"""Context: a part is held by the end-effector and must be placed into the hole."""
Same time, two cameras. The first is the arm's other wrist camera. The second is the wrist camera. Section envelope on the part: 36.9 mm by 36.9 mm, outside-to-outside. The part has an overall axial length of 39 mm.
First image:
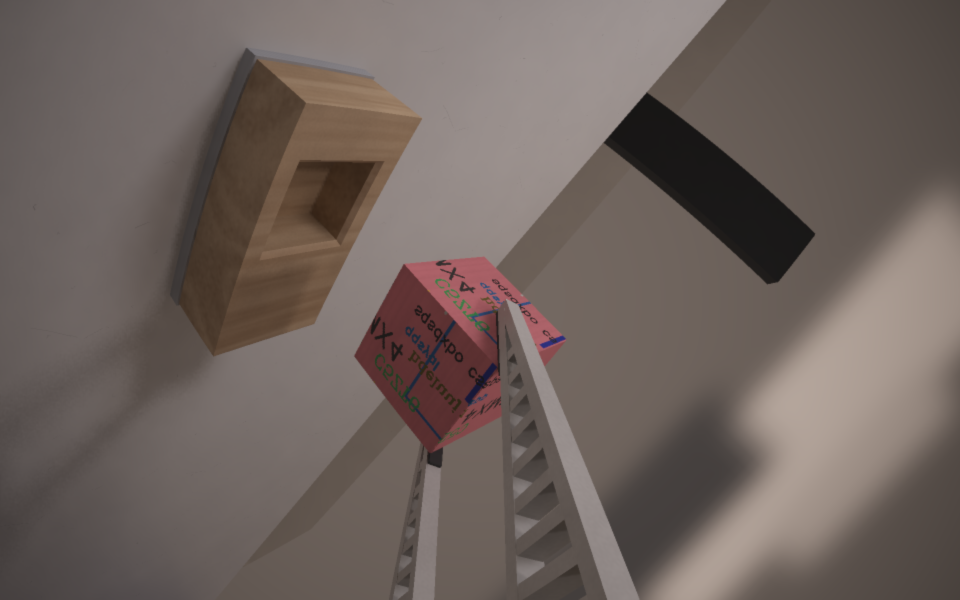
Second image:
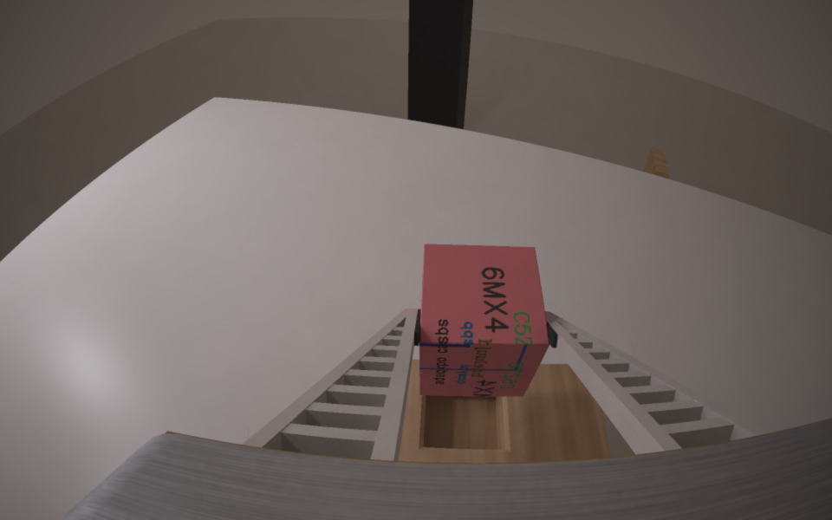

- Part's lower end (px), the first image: (419, 304)
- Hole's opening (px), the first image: (322, 208)
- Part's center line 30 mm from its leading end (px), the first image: (481, 374)
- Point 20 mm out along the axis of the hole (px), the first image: (355, 243)
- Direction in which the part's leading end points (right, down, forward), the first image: [-0.64, -0.67, 0.37]
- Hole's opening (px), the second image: (465, 411)
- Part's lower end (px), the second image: (471, 351)
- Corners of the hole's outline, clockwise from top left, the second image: (426, 376), (501, 379), (506, 447), (423, 445)
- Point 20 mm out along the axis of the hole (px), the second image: (469, 390)
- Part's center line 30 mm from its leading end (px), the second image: (479, 306)
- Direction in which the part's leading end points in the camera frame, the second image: [0.01, 0.64, 0.77]
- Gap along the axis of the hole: 54.1 mm
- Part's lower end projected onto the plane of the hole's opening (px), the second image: (457, 416)
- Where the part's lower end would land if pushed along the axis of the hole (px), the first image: (320, 201)

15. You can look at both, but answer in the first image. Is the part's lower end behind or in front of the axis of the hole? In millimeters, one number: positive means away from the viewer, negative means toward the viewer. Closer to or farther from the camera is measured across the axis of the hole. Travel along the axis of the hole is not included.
-4.4

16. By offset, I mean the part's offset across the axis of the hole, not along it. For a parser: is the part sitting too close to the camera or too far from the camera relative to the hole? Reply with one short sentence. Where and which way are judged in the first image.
It is too close to the camera.

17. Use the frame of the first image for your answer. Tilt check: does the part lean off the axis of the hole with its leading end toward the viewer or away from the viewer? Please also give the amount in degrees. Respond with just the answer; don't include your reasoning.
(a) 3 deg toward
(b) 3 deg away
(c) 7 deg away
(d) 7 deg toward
c

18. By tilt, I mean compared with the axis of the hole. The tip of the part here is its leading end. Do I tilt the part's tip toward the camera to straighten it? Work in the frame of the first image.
Yes.

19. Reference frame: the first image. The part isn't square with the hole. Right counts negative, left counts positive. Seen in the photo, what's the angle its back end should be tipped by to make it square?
-3°

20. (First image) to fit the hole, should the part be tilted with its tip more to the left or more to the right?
left
